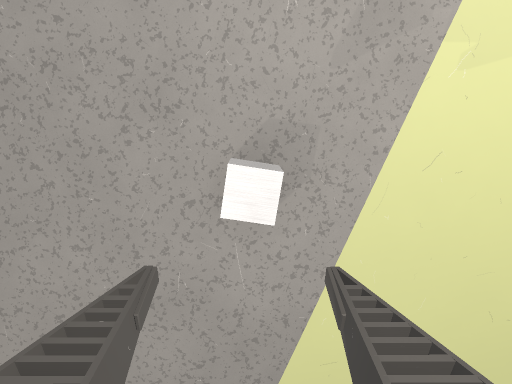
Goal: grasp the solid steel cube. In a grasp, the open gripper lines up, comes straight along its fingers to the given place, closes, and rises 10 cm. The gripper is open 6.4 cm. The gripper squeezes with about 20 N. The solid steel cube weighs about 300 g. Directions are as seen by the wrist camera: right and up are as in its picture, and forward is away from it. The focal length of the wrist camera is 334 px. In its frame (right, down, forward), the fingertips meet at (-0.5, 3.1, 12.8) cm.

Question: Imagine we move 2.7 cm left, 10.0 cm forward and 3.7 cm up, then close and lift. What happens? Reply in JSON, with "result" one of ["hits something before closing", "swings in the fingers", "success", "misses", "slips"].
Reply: {"result": "hits something before closing"}
